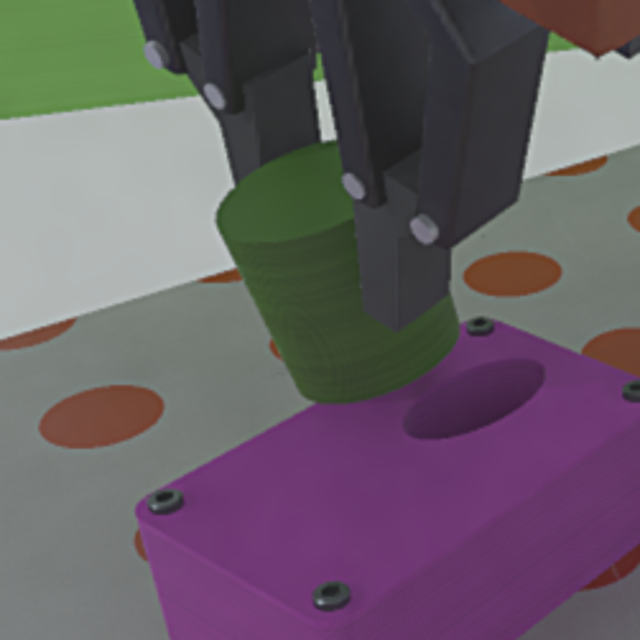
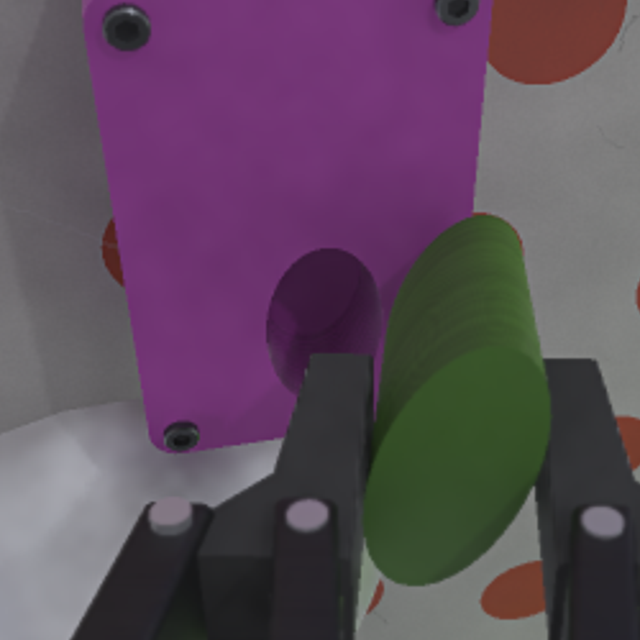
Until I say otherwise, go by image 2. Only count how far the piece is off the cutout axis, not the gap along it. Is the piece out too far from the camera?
No

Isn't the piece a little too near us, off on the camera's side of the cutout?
Yes

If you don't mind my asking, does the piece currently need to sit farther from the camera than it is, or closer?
farther

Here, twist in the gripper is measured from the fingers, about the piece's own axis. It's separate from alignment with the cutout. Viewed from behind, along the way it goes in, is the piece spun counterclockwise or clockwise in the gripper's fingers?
clockwise

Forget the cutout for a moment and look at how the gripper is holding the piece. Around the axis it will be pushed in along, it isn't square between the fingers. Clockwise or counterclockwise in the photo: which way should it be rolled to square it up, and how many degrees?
counterclockwise, 24 degrees

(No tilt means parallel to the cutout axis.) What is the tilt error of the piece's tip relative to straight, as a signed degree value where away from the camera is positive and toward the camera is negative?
+25°

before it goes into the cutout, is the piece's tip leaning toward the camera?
no

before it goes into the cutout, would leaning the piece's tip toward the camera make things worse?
no

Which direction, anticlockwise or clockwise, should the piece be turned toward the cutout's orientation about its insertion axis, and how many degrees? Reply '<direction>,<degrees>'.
anticlockwise,24

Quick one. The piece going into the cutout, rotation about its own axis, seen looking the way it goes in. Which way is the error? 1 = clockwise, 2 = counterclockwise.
1

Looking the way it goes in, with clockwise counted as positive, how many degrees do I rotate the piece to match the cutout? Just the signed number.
-24

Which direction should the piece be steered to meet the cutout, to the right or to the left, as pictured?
It should be steered to the left.

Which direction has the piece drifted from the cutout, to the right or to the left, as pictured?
It has drifted to the right.

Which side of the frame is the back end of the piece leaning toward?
Left

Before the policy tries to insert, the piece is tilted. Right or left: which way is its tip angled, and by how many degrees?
Right, 9 degrees

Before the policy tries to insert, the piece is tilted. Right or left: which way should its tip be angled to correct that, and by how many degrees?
Left, 9 degrees
